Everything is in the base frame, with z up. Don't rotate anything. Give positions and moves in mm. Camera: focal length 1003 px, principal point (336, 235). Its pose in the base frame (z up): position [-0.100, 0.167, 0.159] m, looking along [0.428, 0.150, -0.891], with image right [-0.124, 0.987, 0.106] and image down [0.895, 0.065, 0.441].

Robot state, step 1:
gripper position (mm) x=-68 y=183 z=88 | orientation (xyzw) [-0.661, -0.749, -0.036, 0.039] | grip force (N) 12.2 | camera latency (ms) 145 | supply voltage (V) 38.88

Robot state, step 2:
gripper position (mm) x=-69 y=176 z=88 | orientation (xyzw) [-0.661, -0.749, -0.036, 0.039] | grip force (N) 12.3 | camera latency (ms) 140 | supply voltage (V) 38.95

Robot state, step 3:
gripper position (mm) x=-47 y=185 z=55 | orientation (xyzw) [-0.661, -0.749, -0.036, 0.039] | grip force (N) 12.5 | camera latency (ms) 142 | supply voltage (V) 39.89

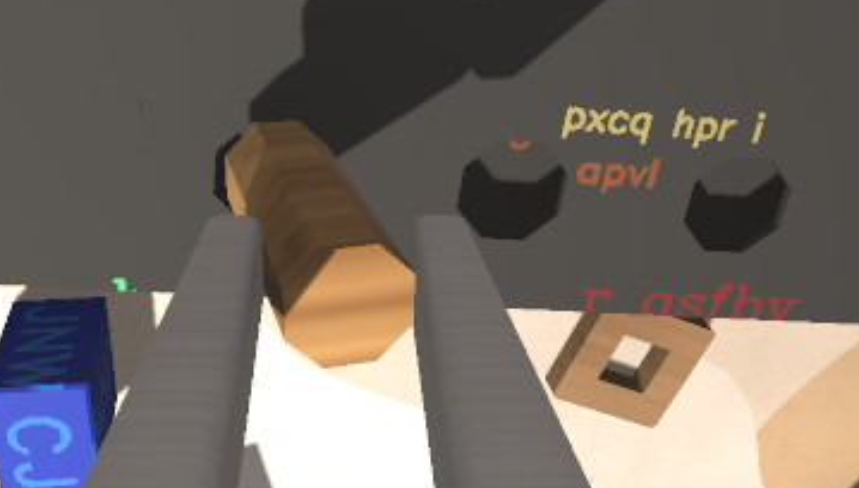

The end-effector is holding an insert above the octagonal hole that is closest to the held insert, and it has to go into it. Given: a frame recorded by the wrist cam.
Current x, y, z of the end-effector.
x=-47 y=185 z=55

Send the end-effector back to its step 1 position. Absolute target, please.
x=-68 y=183 z=88

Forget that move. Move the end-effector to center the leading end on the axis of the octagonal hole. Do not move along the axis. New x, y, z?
x=-42 y=185 z=55
